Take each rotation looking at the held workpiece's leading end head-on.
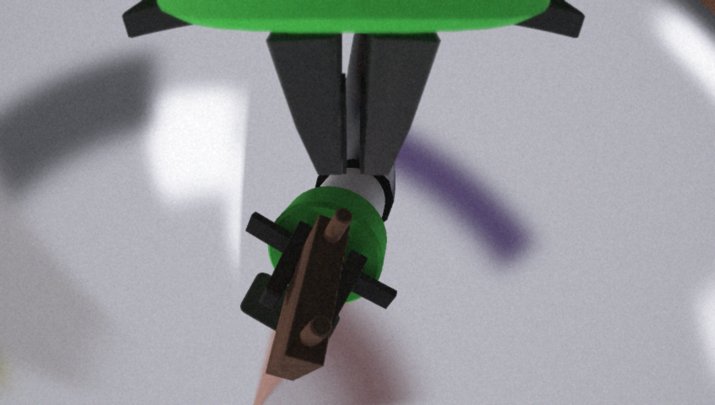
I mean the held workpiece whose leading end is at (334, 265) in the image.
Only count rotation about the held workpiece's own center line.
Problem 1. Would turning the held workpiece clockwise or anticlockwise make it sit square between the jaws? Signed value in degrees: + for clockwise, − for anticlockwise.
13.1

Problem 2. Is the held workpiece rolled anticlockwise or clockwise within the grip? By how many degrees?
13.1° anticlockwise
